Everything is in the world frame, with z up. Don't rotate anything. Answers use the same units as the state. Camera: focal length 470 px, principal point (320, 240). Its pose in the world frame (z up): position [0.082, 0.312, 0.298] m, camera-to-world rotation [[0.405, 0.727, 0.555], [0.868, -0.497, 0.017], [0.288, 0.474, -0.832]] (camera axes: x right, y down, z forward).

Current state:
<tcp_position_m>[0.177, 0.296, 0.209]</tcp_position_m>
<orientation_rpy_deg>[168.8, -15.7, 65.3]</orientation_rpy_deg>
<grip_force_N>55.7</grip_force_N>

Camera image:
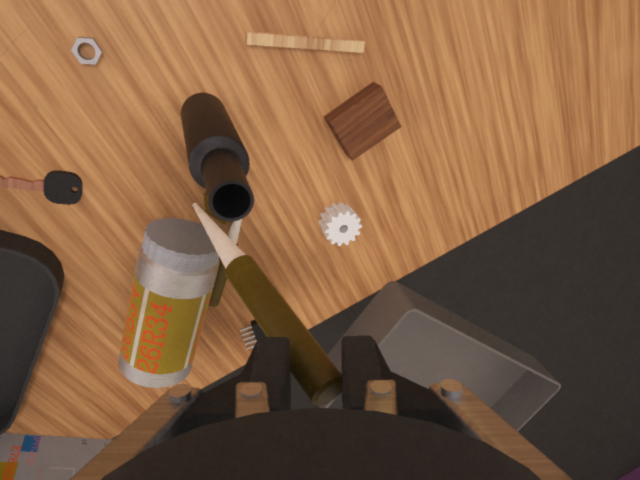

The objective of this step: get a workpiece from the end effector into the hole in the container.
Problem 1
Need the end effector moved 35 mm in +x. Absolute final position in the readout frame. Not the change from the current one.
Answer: [0.212, 0.296, 0.209]
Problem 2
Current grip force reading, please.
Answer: 55.7 N
